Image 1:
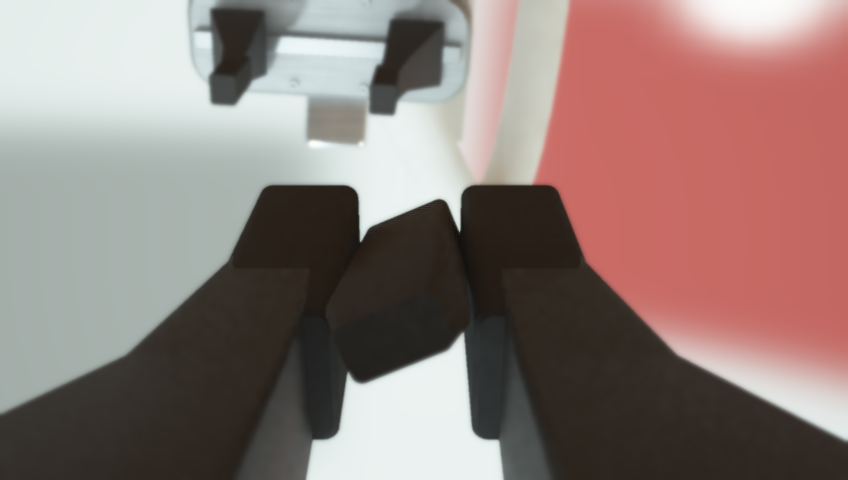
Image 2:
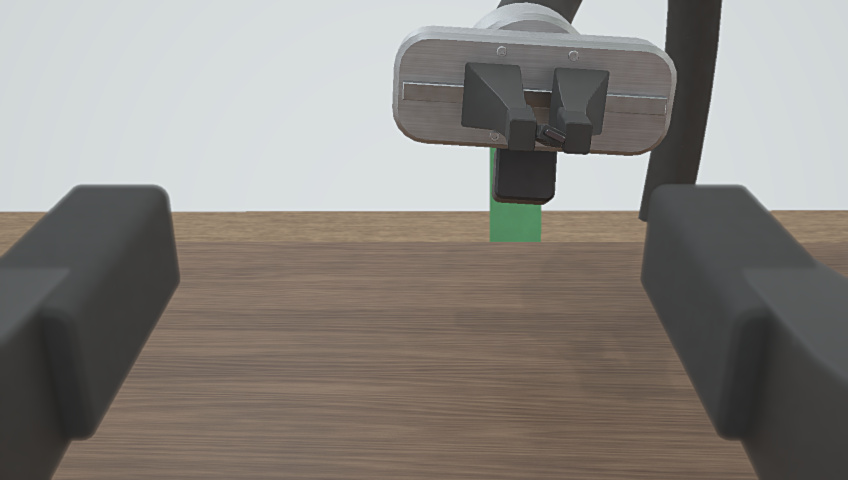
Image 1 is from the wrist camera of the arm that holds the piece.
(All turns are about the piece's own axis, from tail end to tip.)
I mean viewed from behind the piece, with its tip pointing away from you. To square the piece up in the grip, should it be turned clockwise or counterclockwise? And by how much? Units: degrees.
Clockwise, 23°

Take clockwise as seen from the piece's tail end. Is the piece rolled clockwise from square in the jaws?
No

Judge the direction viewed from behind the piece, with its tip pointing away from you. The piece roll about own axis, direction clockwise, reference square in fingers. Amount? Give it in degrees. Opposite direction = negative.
-23

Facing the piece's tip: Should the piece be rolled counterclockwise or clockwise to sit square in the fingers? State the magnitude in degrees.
Counterclockwise, 23°
